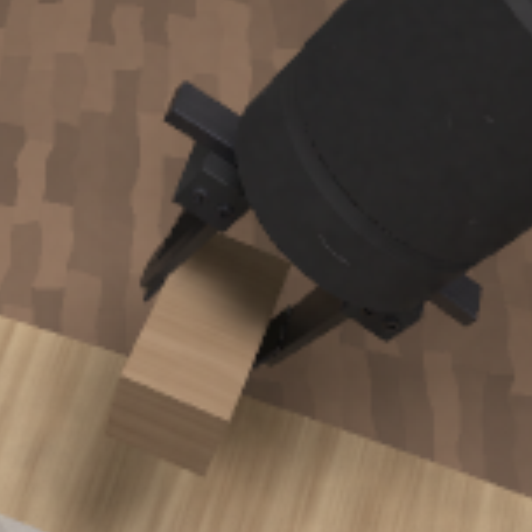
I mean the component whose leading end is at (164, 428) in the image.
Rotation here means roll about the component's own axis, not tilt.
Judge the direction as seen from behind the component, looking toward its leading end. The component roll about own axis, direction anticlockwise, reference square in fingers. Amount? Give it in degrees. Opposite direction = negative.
-19.7
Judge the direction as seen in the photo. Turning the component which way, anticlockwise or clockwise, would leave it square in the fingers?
Clockwise
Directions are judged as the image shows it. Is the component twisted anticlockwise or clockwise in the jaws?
Anticlockwise
